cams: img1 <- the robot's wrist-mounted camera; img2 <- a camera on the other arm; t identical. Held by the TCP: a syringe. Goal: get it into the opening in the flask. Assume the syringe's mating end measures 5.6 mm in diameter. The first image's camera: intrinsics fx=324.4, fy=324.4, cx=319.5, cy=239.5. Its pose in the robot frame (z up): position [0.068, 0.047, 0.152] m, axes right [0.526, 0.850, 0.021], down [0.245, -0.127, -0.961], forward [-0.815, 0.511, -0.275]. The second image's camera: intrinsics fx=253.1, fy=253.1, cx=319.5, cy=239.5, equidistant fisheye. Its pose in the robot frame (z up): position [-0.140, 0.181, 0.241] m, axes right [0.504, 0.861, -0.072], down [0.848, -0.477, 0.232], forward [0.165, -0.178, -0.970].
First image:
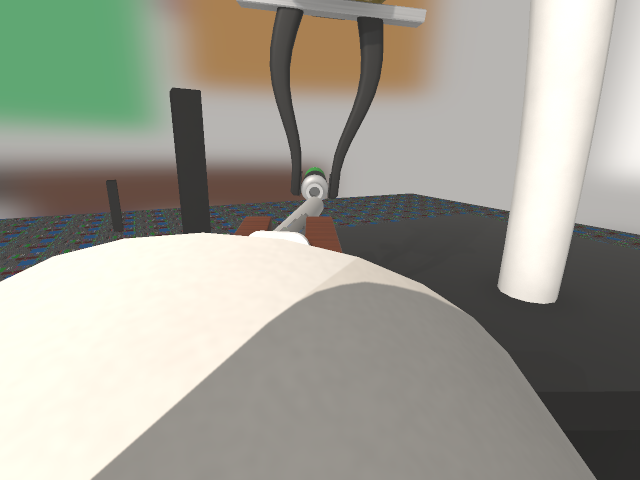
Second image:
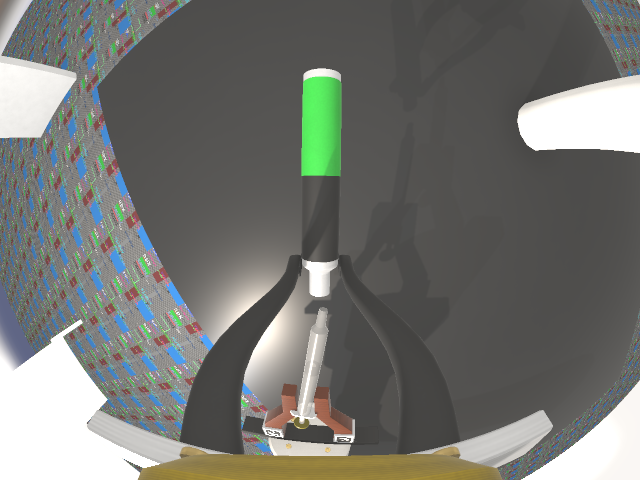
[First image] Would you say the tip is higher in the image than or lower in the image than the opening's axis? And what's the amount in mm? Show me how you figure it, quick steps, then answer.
Tip at x=317, y=202, opening at x=314, y=192
Gap along the axis ≈ 11.8 mm
Pushed straight in, it lands at x=317, y=198
Its miss has a component of 6.7 px down in the image
Scale that way ≈ 1.68 px/mm
Offset = 6.7 / 1.68 = 4.0 mm
So: Lower, 4.0 mm
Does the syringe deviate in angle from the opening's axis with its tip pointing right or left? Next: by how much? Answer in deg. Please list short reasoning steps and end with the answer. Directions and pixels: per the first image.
Tip at x=317, y=202
50 mm back along its center line: x=301, y=220
If it were straight, that would be at x=318, y=221
The difference has a component of 16.7 px left
At about 2.42 px/mm, that's 16.7 / 2.42 = 6.9 mm
Its tail end leans asin(6.9 / 50) = 8° that way, so its tip points right
So: Right, 8 degrees
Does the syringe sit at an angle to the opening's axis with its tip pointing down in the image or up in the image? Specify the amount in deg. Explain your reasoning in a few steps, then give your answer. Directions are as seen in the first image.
Tip at x=317, y=202
50 mm back along its center line: x=301, y=220
If it were straight, that would be at x=318, y=221
The difference has a component of 0.5 px up in the image
At about 2.37 px/mm, that's 0.5 / 2.37 = 0.2 mm
Its tail end leans asin(0.2 / 50) = 0° that way
So: 0 degrees
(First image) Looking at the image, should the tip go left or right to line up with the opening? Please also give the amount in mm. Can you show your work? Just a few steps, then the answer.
Tip at x=317, y=202, opening at x=314, y=192
Gap along the axis ≈ 11.8 mm
Pushed straight in, it lands at x=317, y=198
Its miss has a component of 3.1 px right
Scale that way ≈ 1.68 px/mm
Offset = 3.1 / 1.68 = 1.8 mm
So: Left, 1.8 mm
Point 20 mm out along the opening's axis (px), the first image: x=314, y=197
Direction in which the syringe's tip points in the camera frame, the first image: [0.13, -0.27, 0.96]
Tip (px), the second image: x=323, y=309
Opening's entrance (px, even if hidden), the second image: x=319, y=292
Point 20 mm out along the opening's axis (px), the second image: x=319, y=325
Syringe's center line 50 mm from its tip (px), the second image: x=311, y=375
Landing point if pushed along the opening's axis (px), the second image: x=323, y=289
